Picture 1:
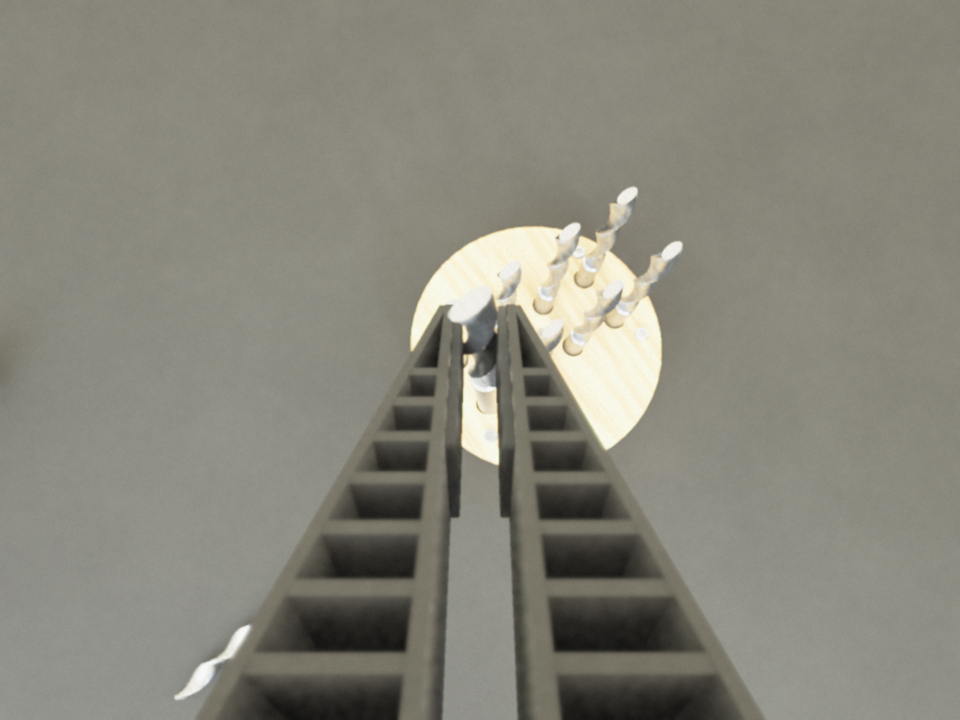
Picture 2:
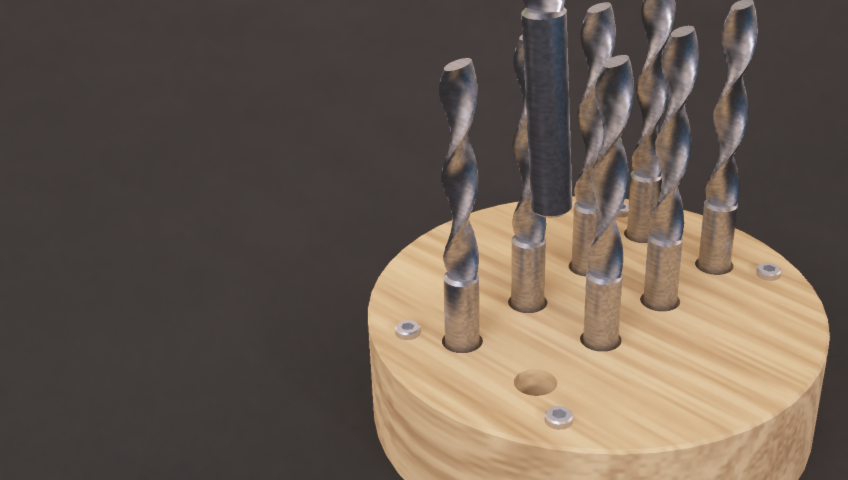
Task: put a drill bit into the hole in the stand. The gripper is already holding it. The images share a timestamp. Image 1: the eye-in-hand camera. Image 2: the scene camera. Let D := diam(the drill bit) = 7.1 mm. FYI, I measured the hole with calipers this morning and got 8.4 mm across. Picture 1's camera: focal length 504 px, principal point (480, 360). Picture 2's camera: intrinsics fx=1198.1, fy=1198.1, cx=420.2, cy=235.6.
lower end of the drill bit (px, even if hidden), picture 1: (490, 403)
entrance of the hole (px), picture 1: (486, 403)
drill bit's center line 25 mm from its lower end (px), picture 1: (487, 385)
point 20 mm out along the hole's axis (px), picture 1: (487, 394)
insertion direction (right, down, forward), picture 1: [0.00, 0.23, 0.97]
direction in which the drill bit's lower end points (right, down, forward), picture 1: [0.05, 0.25, 0.97]
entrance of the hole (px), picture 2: (535, 382)
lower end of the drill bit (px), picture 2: (551, 209)
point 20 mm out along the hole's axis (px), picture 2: (537, 295)
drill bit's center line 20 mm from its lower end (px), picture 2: (547, 102)
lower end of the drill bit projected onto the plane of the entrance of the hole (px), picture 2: (546, 400)
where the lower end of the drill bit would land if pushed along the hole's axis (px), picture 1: (488, 419)

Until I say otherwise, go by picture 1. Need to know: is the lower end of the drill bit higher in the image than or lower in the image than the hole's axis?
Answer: lower

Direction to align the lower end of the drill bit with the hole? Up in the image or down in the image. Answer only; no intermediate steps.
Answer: up

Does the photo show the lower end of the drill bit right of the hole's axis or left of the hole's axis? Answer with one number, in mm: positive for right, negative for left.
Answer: +0.6

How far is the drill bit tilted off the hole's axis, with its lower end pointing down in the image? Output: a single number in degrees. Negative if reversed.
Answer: +1

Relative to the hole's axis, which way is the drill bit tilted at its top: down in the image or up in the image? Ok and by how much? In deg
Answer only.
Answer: up, 1 deg
